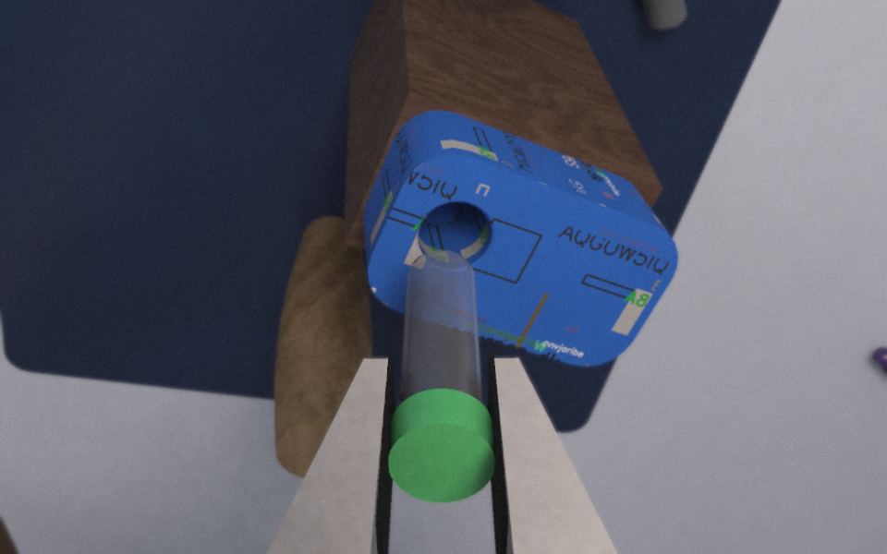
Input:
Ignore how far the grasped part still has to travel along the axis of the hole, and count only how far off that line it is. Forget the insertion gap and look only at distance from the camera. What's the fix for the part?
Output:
Move it away from the camera.

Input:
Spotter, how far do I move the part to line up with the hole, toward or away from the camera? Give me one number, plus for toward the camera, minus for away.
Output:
-2 mm

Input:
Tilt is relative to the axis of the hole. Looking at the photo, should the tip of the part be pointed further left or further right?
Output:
It should be pointed further left.

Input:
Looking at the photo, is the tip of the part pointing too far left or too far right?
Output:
It's pointing too far right.

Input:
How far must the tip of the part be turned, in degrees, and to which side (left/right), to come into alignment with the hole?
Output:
7 degrees, left

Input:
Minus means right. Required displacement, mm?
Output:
-5 mm
